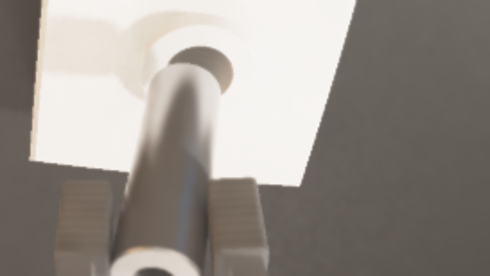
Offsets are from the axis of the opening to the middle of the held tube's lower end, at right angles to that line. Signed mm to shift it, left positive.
-3.4 mm
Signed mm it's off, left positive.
3.4 mm
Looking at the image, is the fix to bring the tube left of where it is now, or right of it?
The fix is to bring it right.
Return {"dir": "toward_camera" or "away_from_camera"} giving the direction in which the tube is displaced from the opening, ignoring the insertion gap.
{"dir": "toward_camera"}
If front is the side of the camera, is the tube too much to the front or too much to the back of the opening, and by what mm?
Too much to the front, 2.4 mm.
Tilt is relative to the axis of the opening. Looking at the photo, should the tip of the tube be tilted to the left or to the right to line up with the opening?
To the left.
